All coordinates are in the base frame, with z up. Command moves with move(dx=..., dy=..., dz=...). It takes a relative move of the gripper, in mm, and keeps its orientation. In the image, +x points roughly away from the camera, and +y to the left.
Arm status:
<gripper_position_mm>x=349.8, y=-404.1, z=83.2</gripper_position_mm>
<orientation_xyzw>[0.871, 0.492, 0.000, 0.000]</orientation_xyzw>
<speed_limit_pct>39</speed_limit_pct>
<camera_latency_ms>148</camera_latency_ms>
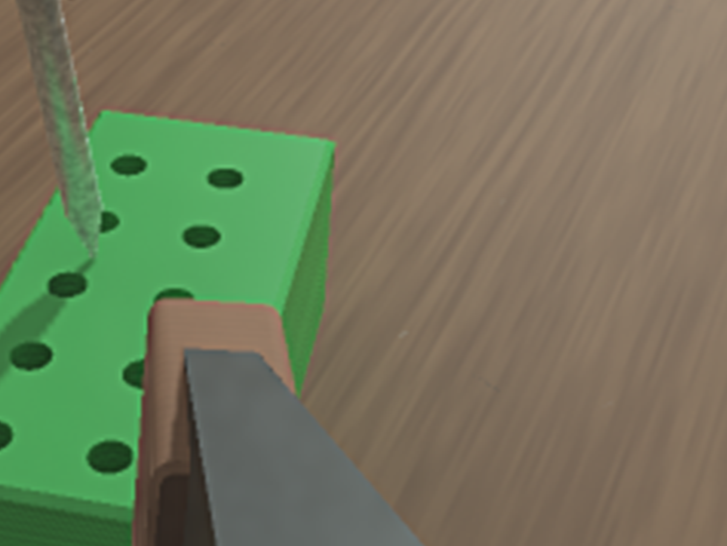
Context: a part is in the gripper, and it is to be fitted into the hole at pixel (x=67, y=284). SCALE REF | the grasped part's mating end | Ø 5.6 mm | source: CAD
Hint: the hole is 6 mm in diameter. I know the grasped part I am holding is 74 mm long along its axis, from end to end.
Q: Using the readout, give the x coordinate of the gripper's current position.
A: 349.8

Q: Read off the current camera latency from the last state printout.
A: 148 ms

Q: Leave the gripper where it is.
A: move(dx=0.0, dy=0.0, dz=0.0)
